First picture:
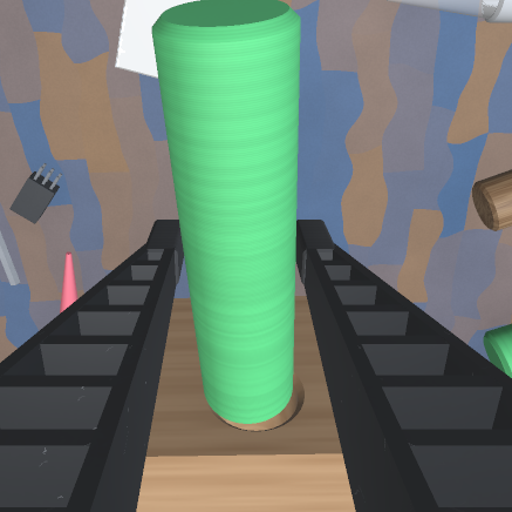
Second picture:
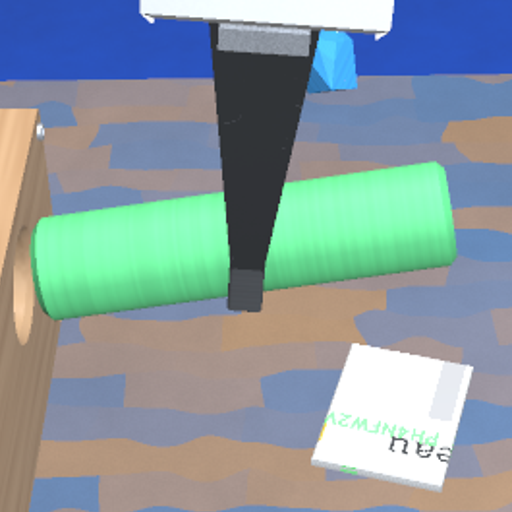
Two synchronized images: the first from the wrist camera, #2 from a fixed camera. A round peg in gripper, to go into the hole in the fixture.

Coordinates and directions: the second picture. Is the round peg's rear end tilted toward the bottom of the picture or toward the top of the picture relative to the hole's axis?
Up
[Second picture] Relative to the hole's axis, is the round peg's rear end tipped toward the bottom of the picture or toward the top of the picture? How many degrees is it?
7.5° up
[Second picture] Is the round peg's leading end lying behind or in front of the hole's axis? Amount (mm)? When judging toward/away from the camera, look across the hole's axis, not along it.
1 mm in front
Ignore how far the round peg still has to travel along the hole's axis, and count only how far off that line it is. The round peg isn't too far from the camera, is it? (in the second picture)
No, it isn't.
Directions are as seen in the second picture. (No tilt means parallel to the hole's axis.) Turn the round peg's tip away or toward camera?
toward
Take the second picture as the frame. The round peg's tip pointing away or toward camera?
away
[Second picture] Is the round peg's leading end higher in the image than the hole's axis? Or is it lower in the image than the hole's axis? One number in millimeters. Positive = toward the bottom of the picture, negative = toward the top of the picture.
-4
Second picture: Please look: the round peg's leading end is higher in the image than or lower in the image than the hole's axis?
Higher
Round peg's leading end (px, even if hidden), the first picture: (248,387)
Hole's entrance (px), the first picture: (254,391)
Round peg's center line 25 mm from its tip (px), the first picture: (244,331)
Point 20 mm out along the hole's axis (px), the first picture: (254,342)
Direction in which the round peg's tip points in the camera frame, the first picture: [0.06, 0.81, 0.58]
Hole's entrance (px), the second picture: (24,285)
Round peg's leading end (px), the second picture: (42,269)
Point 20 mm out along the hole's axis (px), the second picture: (99,284)
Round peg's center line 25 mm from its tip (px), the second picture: (134,257)
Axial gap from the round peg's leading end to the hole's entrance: 5 mm
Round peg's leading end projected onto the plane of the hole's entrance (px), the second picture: (23,270)
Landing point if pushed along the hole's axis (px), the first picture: (248,399)
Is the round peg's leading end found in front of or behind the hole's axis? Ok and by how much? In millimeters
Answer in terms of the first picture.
4 mm in front
